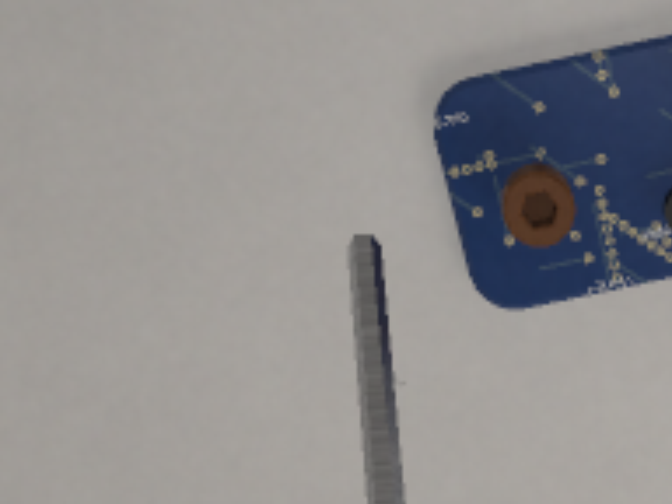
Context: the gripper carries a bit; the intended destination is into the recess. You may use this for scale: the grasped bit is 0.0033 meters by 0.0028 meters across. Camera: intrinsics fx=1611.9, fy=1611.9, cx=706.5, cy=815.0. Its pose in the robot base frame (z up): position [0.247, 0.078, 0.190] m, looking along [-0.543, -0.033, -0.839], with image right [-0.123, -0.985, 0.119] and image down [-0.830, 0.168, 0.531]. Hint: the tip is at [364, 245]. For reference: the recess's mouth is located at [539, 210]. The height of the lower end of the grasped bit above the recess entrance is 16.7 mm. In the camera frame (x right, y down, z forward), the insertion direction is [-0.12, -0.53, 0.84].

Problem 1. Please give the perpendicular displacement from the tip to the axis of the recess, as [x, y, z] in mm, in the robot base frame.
[-2.8, -17.3, 0.0]

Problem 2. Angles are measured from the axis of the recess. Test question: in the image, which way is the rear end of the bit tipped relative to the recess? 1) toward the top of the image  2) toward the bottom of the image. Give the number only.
2

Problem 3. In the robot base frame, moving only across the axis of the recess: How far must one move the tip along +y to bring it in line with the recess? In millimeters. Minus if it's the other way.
-17

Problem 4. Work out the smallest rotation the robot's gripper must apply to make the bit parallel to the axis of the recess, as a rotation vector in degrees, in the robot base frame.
[0, 25, 0]

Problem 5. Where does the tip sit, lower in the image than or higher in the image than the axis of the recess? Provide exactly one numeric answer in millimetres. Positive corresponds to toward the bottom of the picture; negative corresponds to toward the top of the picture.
-1

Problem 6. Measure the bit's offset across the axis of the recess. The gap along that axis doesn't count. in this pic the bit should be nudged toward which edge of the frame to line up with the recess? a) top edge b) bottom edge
b

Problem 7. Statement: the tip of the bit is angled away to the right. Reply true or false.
false

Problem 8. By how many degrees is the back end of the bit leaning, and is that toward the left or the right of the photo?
3°, toward the right.

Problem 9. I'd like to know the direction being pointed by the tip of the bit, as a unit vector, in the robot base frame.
[0.43, 0.01, -0.90]

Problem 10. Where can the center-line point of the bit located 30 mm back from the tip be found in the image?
[382, 465]

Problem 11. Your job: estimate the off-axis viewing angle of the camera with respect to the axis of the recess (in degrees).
12°

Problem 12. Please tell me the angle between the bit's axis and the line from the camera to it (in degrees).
38°

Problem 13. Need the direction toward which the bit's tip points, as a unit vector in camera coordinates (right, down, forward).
[-0.17, -0.83, 0.52]

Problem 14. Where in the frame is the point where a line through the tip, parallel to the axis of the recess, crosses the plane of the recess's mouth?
[373, 208]
